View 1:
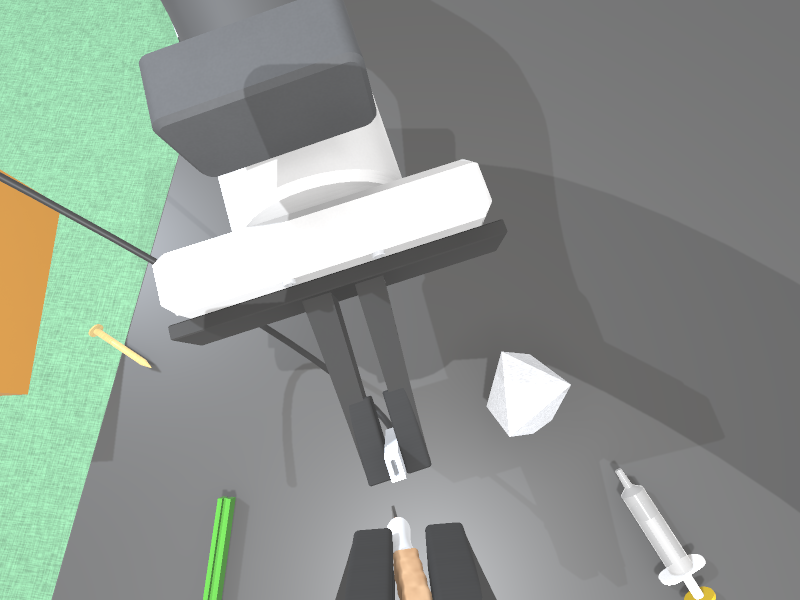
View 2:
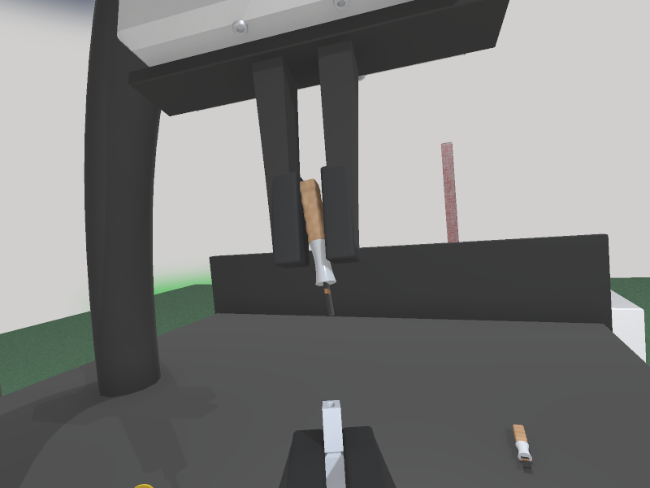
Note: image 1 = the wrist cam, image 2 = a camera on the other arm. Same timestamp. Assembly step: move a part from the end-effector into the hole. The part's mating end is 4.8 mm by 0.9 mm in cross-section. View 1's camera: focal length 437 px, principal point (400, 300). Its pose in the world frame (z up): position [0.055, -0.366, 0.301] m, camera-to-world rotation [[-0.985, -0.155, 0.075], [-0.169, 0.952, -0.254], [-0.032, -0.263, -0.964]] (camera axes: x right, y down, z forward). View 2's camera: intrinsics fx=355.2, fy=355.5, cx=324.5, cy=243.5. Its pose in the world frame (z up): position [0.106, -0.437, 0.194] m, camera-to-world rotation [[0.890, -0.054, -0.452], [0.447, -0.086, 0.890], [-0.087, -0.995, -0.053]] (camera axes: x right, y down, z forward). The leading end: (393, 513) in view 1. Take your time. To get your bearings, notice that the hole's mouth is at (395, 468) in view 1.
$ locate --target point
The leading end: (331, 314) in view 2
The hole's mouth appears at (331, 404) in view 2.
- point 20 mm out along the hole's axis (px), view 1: (395, 492)
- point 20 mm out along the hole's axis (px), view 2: (326, 332)
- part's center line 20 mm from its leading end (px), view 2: (320, 253)
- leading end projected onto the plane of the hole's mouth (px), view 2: (336, 401)
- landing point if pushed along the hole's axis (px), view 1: (393, 479)

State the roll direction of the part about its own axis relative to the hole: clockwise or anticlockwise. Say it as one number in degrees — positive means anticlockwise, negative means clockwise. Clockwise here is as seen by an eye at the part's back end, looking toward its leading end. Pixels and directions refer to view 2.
-14

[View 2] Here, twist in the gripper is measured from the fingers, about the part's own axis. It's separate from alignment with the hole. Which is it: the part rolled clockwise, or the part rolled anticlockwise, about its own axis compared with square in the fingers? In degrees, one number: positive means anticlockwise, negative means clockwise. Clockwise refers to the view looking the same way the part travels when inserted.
0

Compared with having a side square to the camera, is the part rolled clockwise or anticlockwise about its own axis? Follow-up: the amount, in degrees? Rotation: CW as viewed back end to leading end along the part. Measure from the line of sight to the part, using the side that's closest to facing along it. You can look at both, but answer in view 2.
Can't tell exactly from this view: somewhere between 17 deg clockwise and 13 deg anticlockwise. I'd look again from closer, or from another side.

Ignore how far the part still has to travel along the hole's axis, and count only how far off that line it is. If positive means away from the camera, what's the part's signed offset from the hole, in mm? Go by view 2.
+3.4 mm

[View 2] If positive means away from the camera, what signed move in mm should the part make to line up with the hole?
-3.4 mm

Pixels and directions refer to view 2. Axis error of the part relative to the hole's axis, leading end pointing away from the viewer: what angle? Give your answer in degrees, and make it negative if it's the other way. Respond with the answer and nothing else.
-4

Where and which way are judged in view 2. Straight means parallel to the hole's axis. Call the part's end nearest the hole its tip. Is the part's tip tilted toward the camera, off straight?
Yes.

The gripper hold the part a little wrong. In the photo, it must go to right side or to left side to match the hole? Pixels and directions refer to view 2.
Left side

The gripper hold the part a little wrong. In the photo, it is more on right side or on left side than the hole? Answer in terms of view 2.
Right side

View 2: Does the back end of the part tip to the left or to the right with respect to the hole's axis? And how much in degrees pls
6 deg left
